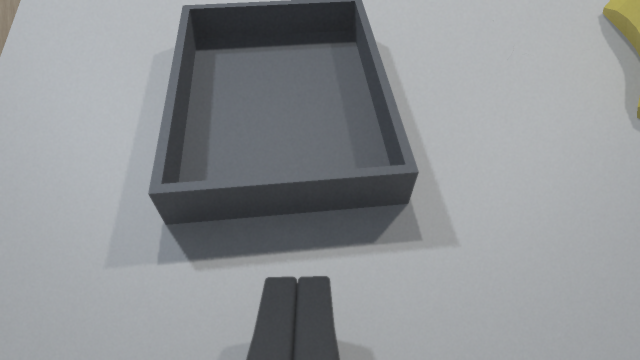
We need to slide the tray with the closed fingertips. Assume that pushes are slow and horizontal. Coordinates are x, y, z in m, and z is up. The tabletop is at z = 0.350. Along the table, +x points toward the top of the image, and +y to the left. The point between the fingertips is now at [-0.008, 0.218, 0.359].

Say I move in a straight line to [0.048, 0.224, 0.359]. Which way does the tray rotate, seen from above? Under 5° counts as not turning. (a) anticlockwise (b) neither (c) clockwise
b

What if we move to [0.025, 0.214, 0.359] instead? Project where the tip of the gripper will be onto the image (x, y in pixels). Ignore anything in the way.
[309, 218]

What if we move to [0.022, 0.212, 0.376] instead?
[317, 198]
